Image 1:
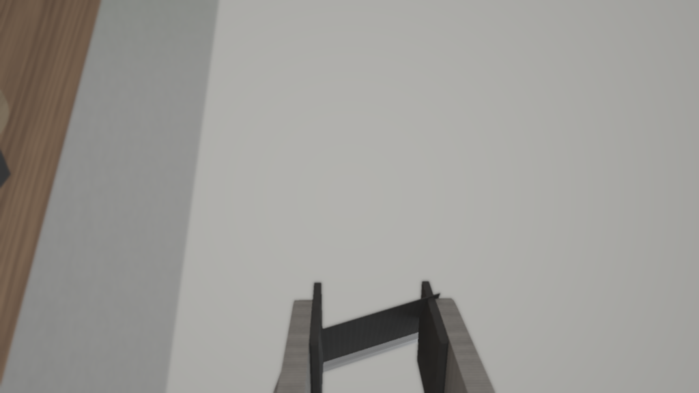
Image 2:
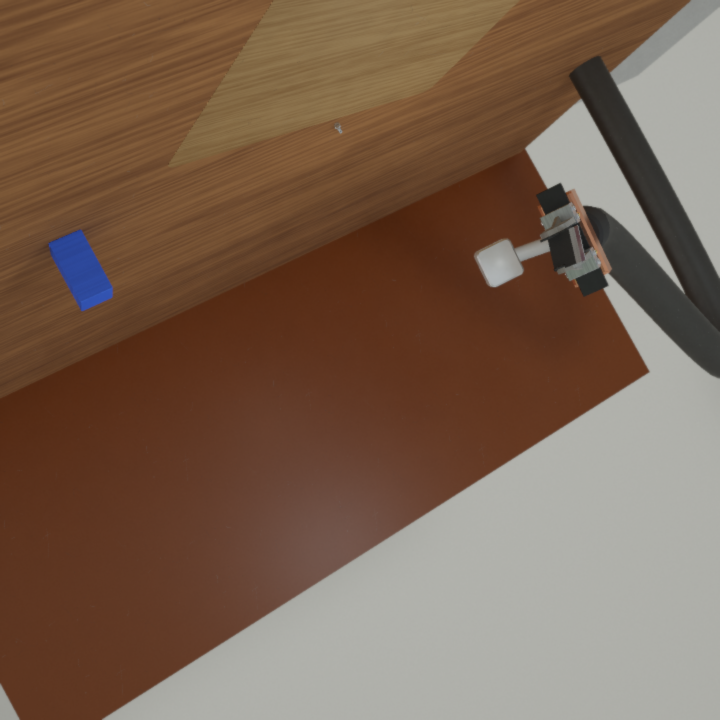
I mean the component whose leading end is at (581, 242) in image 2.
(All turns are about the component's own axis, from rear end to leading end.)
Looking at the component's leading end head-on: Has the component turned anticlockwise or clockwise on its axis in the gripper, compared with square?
Clockwise
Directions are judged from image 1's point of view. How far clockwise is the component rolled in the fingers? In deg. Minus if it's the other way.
-16.6
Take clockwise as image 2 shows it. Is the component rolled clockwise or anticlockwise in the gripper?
Clockwise
